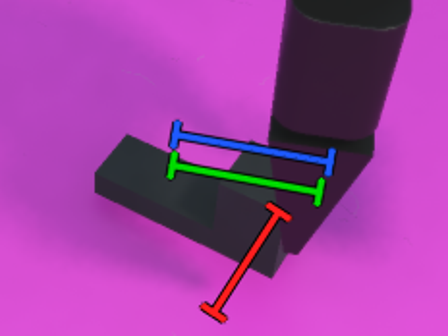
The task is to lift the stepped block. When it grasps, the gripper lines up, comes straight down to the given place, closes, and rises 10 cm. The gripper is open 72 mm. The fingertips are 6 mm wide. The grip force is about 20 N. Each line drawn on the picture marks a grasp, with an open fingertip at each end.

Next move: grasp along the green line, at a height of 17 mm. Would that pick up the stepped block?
No.
